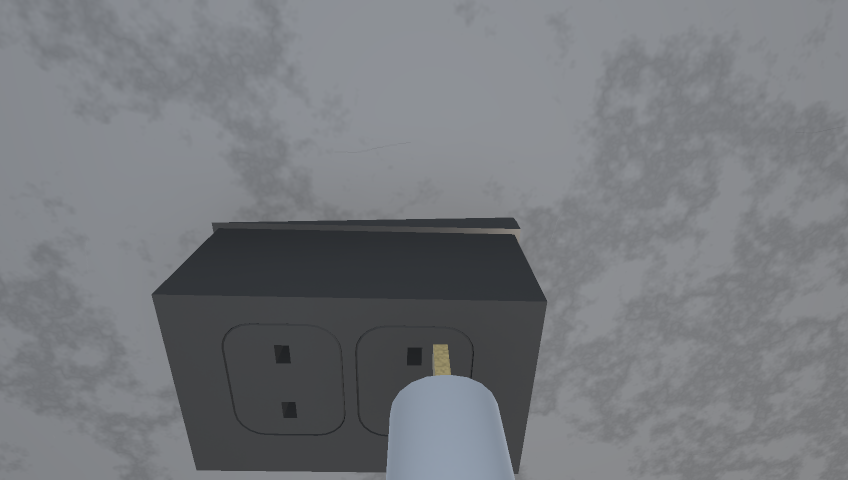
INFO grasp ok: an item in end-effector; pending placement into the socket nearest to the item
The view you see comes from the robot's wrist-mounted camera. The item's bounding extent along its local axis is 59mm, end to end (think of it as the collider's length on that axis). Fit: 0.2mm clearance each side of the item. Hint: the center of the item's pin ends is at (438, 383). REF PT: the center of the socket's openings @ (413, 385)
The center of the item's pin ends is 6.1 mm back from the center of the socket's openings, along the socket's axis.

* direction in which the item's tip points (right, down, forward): [-0.01, -0.41, 0.91]
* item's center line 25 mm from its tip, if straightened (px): (442, 457)
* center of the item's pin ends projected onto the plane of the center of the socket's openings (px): (437, 368)
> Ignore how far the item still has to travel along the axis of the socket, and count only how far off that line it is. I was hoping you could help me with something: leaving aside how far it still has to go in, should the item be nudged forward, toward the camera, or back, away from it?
back
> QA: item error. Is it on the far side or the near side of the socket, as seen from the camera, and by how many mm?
Near side, 6.0 mm
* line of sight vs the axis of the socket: 43 degrees
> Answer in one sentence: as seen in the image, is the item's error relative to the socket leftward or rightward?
Its error is rightward.
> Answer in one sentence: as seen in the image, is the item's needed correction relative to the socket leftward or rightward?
Its needed correction is leftward.
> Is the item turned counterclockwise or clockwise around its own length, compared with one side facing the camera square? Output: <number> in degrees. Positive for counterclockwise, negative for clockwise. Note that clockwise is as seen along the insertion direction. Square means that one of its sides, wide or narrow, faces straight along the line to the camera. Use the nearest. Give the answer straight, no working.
-6
